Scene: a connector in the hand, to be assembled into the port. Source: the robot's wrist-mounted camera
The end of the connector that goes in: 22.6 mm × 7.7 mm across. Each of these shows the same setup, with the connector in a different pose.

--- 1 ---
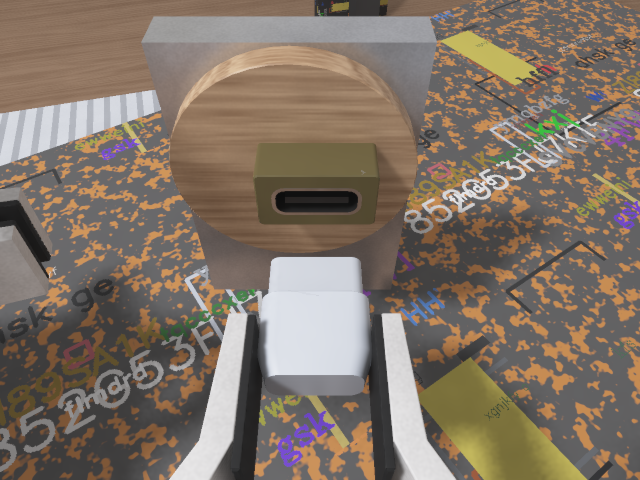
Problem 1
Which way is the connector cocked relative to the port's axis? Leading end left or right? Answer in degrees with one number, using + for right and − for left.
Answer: 0
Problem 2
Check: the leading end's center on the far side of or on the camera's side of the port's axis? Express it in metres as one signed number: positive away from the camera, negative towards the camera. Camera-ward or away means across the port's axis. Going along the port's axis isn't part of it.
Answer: 0.0000
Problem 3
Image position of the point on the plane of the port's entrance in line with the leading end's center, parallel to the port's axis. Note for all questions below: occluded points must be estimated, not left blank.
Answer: (316, 201)
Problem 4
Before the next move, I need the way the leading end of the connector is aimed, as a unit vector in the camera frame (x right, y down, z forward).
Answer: [0.00, -0.76, 0.65]

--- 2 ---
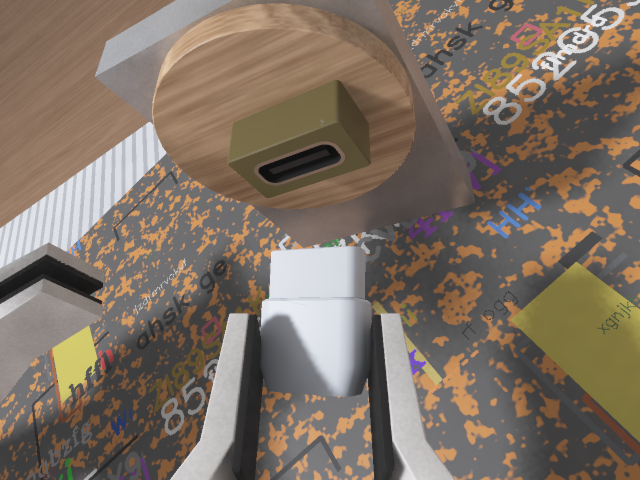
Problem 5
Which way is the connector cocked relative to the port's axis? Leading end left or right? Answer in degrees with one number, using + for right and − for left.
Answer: 0
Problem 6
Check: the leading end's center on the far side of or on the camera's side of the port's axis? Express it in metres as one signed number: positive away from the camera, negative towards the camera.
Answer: -0.0032
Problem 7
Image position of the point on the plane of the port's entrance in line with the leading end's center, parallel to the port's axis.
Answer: (318, 157)
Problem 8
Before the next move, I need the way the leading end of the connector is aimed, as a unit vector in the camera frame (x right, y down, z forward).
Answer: [0.02, -0.98, 0.20]

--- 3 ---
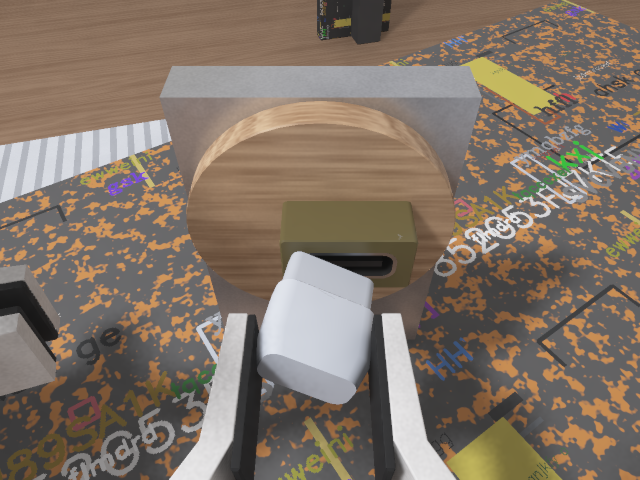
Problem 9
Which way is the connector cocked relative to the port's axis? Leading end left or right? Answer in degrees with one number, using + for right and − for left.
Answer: 10
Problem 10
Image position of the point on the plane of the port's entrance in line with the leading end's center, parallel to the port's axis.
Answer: (330, 266)
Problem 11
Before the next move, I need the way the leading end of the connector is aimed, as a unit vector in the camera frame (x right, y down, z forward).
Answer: [0.18, -0.64, 0.75]

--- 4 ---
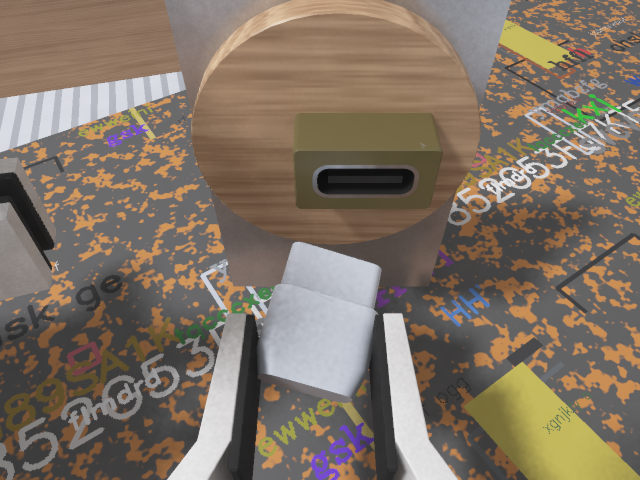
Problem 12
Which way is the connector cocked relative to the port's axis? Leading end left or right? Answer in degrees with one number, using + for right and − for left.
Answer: 14
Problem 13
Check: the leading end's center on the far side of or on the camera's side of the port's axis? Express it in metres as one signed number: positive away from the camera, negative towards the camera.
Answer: 0.0126
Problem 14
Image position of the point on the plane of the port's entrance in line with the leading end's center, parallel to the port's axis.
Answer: (335, 219)
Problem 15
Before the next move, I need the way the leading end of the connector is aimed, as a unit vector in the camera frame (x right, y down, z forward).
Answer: [0.23, -0.86, 0.45]
